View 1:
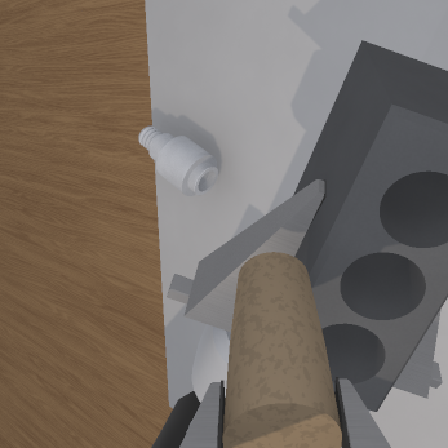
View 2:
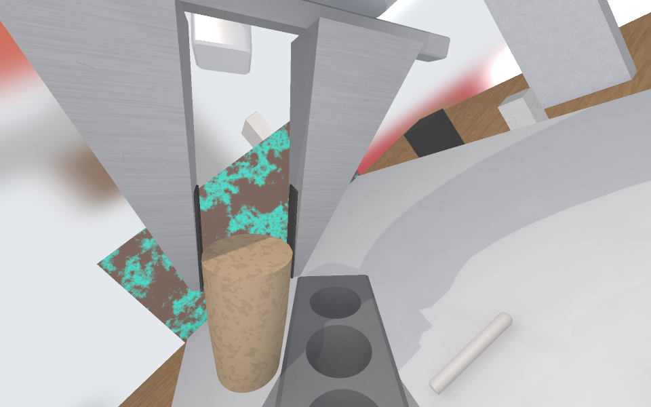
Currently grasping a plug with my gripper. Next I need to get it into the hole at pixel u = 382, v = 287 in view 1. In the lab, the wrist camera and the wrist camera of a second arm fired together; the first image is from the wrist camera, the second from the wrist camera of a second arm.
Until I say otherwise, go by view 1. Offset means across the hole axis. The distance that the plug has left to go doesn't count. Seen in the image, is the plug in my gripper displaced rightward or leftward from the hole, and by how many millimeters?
Leftward, 33 mm

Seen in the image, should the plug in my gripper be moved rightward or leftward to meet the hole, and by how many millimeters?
Rightward, 33 mm

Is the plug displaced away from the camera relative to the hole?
No

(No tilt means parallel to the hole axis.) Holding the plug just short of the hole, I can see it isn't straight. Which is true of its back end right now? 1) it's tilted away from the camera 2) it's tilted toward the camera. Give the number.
1

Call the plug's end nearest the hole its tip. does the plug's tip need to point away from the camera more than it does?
yes

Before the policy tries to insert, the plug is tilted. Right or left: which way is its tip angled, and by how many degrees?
Left, 4 degrees

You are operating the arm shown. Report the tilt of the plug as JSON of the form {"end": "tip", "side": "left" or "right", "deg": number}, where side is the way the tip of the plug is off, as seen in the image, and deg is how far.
{"end": "tip", "side": "left", "deg": 4}
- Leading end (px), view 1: (273, 278)
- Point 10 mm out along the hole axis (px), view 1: (388, 313)
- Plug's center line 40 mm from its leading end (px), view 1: (281, 418)
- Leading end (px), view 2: (249, 362)
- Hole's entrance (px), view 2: (338, 348)
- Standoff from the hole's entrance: 3 mm
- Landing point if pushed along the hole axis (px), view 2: (249, 368)
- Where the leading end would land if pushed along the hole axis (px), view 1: (273, 272)

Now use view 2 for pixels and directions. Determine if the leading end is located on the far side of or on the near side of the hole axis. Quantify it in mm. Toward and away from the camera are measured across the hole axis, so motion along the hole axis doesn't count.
Near side, 3 mm

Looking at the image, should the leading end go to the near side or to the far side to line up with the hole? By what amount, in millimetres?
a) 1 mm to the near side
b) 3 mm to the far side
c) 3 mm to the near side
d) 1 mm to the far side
b
